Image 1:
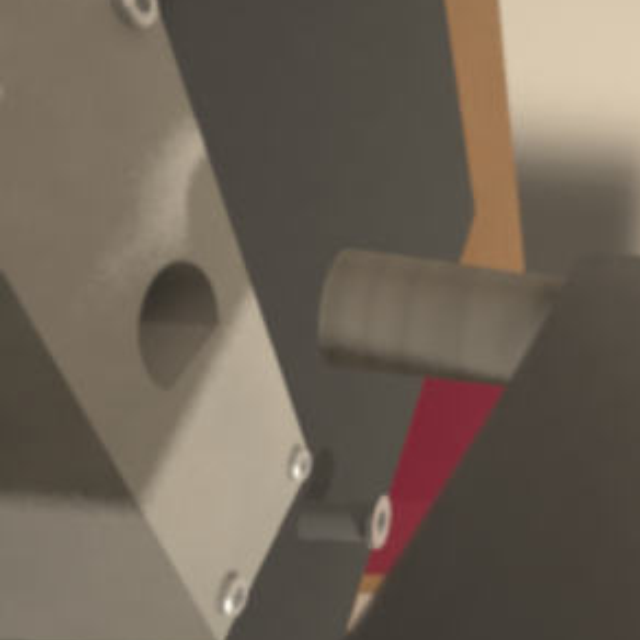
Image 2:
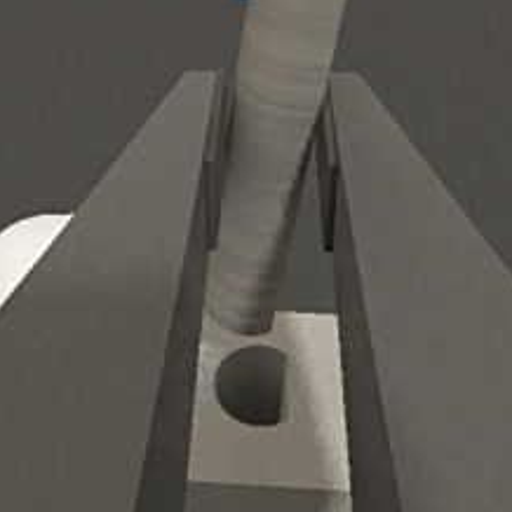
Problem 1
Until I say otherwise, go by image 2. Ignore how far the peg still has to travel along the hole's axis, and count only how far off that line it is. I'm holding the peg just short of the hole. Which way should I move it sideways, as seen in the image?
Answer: Right.
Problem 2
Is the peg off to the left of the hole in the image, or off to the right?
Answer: It's off to the left.
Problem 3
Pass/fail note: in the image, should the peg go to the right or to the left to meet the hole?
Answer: To the right
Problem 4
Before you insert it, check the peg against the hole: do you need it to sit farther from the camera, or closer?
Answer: Closer
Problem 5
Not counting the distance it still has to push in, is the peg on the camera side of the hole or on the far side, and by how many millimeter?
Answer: On the far side, 1.1 mm.
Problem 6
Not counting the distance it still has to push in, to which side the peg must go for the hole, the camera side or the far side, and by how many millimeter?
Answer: To the camera side, 1.1 mm.
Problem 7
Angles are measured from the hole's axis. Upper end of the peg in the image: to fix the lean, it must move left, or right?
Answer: left
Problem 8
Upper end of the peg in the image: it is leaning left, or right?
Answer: right
